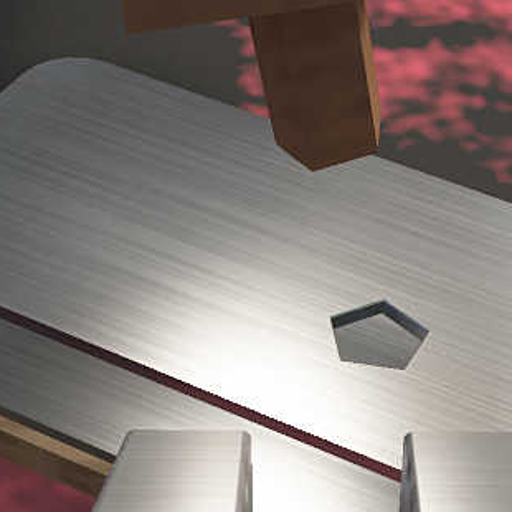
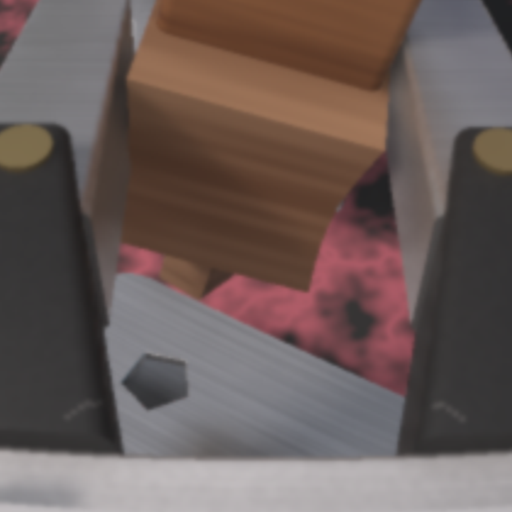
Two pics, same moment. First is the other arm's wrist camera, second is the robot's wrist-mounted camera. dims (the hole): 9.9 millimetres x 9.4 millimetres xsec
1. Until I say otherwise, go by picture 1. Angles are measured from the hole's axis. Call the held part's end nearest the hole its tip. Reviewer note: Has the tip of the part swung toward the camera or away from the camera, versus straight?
The tip has swung 4° toward the camera.
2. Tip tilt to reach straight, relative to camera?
4° away from the camera.
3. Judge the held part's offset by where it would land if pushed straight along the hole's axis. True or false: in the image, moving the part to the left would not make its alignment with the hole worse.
False
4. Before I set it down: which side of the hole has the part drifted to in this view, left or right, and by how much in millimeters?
Left, 5.8 millimeters
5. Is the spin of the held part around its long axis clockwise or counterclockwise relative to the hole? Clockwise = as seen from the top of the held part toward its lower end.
Counterclockwise
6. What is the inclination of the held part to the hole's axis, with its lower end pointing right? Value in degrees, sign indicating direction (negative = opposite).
14
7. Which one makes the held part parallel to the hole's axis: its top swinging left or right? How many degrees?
14° right
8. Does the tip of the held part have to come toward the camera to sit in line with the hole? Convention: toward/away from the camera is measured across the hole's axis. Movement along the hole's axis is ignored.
No
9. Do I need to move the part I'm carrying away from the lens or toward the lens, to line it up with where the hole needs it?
I need to move it away from the lens.
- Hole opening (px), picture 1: (377, 335)
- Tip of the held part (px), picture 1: (333, 140)
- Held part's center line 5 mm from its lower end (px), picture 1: (323, 84)
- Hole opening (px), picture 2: (157, 379)
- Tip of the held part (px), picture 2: (194, 268)
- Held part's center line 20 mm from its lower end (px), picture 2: (228, 169)
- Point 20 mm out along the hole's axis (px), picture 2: (146, 295)
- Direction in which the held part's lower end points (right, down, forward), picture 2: [-0.22, 0.66, 0.71]
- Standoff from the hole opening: 23.6 mm
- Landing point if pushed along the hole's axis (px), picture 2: (200, 371)
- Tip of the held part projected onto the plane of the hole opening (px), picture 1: (317, 347)
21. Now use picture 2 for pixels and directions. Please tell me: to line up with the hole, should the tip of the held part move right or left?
Left
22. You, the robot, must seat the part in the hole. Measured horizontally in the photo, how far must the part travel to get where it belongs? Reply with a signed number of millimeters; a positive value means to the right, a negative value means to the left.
-6.3 mm
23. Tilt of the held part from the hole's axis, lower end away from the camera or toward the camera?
Away
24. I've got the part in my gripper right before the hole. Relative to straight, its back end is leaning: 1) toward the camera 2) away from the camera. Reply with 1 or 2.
1
